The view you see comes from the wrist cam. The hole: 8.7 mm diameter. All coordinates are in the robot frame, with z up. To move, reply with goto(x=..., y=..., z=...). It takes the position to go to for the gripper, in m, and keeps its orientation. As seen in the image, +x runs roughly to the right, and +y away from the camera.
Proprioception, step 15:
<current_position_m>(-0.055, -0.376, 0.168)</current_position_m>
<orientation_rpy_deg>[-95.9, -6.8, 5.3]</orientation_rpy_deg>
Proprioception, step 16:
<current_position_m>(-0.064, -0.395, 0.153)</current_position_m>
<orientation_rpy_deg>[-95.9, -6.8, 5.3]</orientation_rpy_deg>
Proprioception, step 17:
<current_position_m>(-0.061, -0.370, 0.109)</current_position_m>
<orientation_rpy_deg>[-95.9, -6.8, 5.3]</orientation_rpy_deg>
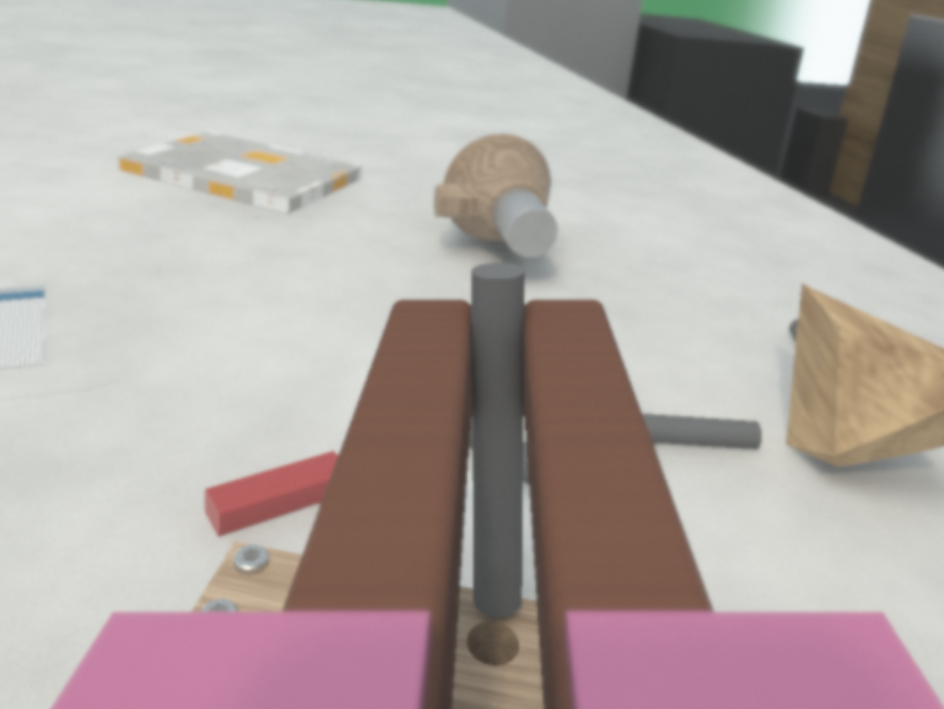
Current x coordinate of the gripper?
-0.061 m

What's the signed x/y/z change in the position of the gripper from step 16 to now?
(0.003, 0.025, -0.044)

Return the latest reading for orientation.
[-95.9, -6.8, 5.3]
